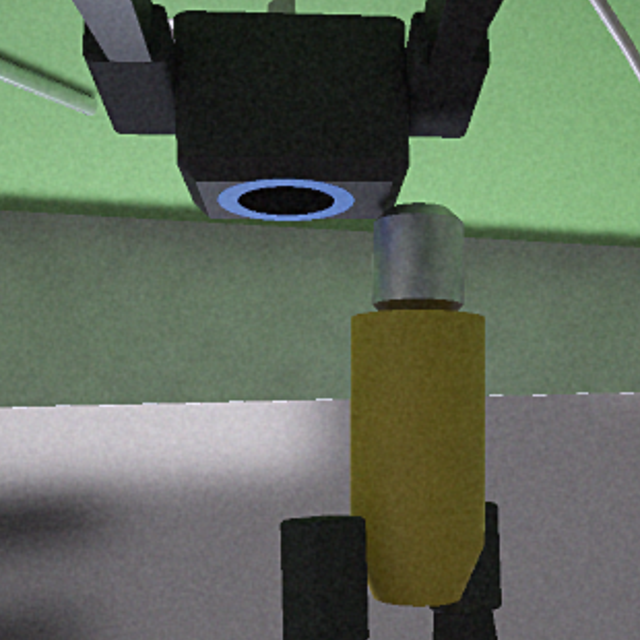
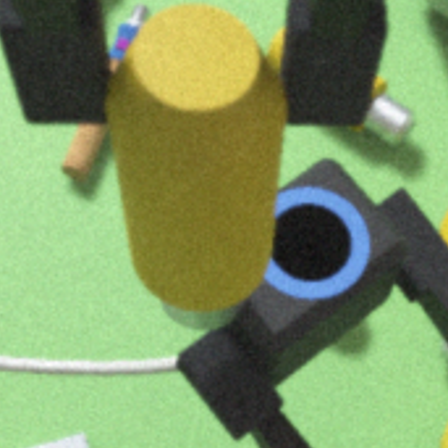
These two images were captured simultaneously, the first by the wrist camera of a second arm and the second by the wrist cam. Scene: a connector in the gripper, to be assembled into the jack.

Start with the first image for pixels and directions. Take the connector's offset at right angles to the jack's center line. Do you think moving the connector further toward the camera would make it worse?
No

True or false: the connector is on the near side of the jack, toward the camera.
False

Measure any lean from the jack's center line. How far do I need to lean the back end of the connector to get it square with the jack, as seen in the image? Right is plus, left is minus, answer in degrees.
2°

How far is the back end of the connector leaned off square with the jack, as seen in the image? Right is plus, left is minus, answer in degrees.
-2°

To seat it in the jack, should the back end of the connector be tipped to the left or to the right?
right

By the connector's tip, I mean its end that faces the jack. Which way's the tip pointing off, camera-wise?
Toward the camera.

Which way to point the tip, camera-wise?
Away from the camera.

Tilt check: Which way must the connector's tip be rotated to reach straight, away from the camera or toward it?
The tip must be rotated 2° away from the camera.

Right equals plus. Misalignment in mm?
17 mm
